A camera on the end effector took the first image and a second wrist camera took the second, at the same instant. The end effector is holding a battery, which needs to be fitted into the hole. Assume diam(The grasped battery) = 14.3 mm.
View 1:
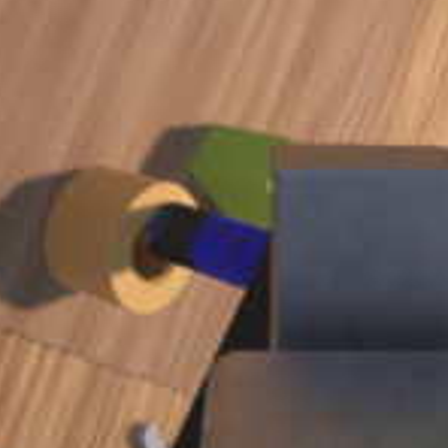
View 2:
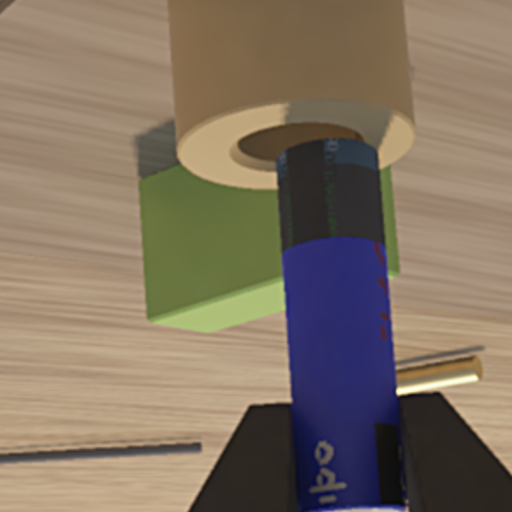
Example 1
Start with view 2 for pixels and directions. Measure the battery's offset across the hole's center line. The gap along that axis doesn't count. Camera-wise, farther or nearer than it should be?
Farther
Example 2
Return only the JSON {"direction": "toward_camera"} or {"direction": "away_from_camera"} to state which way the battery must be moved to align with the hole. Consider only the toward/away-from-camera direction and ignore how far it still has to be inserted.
{"direction": "toward_camera"}
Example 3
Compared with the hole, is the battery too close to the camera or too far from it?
Too far
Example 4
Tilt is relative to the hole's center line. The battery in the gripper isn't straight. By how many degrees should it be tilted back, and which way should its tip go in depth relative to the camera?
2°, tip toward the camera
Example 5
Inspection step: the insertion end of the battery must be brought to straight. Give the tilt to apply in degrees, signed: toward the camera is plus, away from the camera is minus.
2°
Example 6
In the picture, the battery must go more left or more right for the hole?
More left
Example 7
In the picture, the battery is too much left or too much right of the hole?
Too much right
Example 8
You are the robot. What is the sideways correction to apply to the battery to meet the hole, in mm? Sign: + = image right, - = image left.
-4 mm
